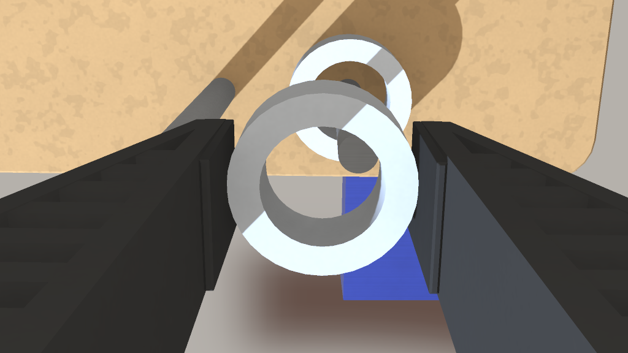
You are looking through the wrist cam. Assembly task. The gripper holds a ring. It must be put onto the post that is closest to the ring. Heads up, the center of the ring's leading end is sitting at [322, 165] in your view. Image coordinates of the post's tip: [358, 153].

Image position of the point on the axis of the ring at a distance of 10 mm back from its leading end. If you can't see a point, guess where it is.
[322, 184]
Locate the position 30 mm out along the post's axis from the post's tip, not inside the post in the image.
[369, 218]
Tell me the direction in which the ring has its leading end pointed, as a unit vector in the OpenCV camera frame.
[0.01, -0.30, 0.95]
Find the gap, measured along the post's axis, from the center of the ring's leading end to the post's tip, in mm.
1.5
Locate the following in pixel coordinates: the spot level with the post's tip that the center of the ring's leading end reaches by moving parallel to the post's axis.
[322, 162]
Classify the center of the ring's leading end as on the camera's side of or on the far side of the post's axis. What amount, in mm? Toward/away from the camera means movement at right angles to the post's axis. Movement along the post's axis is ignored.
1.0 mm to the far side
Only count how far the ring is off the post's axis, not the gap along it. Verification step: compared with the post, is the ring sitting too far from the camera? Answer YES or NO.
YES
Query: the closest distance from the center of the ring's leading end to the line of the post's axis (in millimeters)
6.1
